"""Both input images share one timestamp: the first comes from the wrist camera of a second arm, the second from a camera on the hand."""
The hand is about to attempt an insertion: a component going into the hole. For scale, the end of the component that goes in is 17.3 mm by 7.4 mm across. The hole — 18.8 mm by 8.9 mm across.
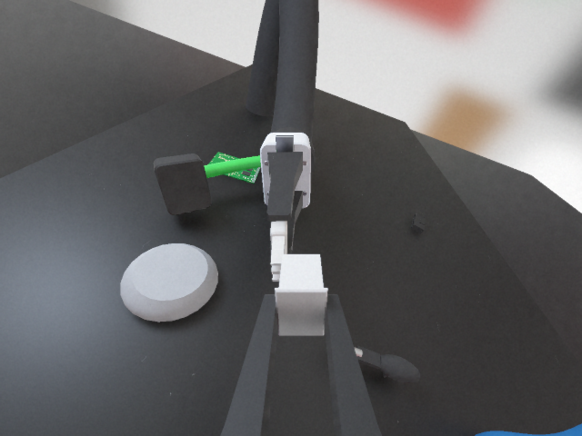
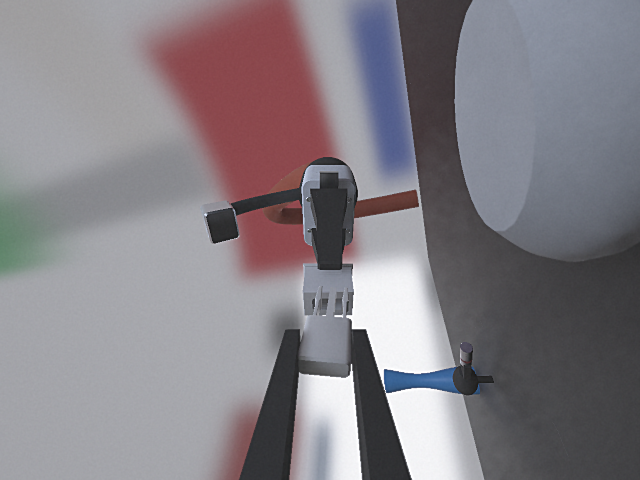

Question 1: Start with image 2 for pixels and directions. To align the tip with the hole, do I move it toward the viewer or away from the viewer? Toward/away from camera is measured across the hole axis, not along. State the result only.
away
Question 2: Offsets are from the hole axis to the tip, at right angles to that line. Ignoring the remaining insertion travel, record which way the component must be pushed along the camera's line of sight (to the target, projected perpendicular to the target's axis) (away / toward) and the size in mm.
Away, 13.1 mm
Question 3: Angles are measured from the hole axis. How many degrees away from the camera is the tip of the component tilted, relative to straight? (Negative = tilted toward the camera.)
3°
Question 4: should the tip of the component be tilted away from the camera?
no
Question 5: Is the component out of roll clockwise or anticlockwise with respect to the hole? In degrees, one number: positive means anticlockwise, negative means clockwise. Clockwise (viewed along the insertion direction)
0
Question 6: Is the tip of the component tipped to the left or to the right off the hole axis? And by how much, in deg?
6 degrees right
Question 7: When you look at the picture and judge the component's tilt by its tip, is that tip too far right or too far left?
The tip is too far right.
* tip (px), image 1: (278, 272)
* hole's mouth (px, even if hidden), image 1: (301, 274)
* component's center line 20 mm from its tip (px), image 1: (279, 248)
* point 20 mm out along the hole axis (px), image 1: (301, 251)
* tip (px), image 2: (333, 292)
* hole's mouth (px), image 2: (328, 304)
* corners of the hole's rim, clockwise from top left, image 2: (312, 298), (344, 298), (343, 309), (312, 309)
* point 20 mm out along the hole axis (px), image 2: (328, 332)
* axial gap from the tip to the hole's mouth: 4.2 mm
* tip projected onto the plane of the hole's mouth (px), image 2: (333, 287)
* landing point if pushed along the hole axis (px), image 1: (277, 278)
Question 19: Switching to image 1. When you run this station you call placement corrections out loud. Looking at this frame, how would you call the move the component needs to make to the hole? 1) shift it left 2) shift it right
2
